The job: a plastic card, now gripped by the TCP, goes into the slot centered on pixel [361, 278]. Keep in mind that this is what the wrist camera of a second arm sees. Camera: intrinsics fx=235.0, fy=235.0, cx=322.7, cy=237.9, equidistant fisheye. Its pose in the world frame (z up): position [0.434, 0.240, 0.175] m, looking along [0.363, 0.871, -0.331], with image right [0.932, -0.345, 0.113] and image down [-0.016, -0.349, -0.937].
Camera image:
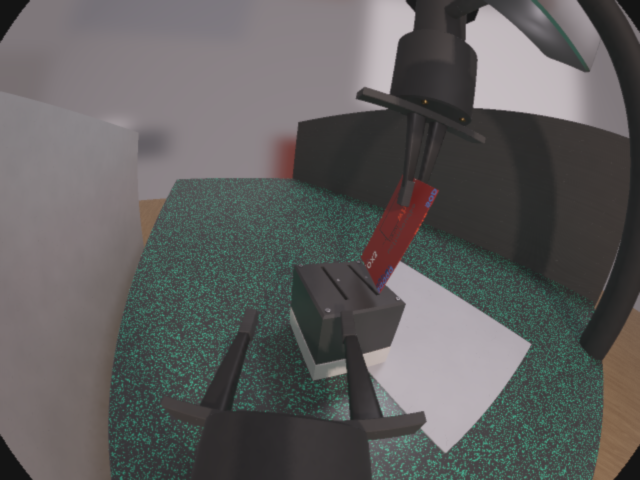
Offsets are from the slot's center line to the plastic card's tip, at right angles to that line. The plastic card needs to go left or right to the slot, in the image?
Left
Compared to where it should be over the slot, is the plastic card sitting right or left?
right
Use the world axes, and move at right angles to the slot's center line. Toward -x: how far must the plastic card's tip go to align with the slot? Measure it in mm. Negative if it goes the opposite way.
0.1
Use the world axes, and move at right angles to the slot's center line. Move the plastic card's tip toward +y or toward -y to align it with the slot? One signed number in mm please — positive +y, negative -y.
9.9
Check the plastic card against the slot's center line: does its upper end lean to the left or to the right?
right
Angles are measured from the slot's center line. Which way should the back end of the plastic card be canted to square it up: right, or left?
It should be canted left.
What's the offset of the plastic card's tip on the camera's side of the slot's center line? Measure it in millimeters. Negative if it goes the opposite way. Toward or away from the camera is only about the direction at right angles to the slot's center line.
8.0
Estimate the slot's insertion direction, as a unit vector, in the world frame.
[0.00, 0.00, -1.00]
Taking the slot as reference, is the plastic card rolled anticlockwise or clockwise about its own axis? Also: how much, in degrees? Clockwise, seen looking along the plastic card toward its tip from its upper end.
clockwise, 12 deg
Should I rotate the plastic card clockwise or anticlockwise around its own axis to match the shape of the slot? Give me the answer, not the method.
anticlockwise
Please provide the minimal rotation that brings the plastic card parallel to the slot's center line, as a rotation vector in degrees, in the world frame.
[-9, -14, 0]
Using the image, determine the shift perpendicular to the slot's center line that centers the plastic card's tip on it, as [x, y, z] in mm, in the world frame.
[-0.1, 9.9, 0.0]
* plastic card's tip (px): (369, 273)
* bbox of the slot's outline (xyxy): [346, 264, 379, 294]
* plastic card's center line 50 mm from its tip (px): (398, 221)
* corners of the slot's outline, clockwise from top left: (346, 264), (349, 264), (379, 294), (376, 294)
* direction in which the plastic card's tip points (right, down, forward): [-0.38, 0.85, 0.36]
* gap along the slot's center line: 10.1 mm
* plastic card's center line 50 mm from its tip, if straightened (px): (380, 216)
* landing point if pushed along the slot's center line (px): (367, 283)
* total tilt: 17 deg
